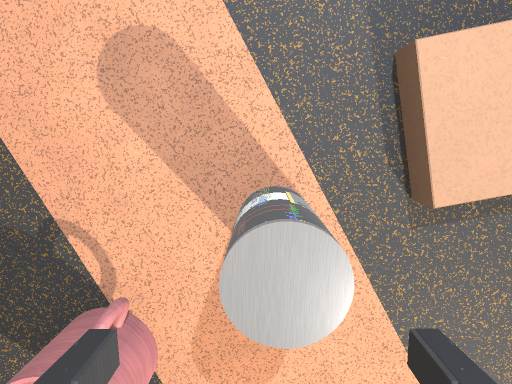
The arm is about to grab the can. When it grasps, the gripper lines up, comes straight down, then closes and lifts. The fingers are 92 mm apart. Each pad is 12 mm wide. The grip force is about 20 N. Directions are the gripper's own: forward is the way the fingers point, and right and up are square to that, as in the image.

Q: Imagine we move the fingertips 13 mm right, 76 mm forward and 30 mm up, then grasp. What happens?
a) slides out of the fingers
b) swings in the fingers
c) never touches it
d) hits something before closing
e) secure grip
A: a
